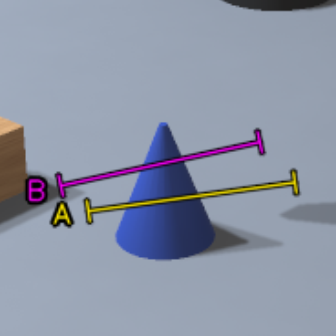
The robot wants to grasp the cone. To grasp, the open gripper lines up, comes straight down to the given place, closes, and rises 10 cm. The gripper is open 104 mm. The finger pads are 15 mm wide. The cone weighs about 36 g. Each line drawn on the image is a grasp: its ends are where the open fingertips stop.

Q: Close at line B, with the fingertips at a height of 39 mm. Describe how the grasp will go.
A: It's held firmly, and lifts cleanly.
